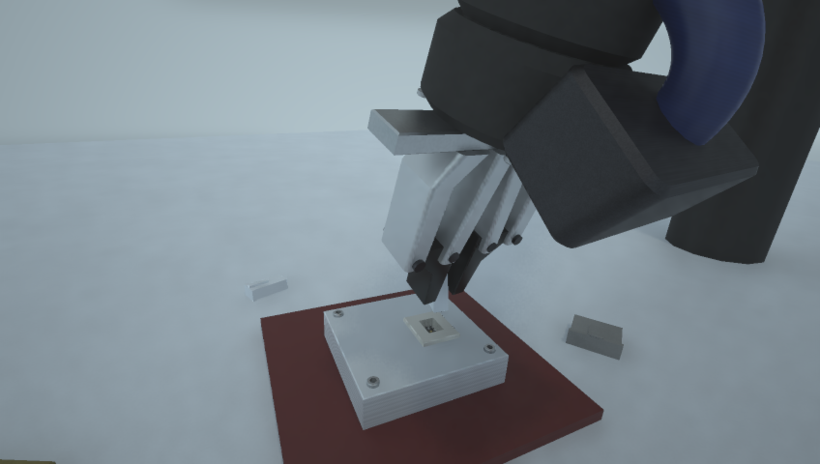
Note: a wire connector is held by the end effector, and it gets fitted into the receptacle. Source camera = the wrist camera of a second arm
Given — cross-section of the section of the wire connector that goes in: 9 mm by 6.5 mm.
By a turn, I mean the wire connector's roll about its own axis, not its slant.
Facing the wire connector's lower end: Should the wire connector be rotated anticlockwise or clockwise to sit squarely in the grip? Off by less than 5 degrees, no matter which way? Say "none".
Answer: Clockwise
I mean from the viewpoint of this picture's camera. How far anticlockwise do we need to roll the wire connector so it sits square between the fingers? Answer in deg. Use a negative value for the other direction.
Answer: 22
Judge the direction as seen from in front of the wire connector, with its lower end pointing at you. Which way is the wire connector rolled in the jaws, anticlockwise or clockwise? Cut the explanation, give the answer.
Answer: Anticlockwise
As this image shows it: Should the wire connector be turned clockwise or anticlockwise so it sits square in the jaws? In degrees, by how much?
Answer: Anticlockwise, 22 degrees
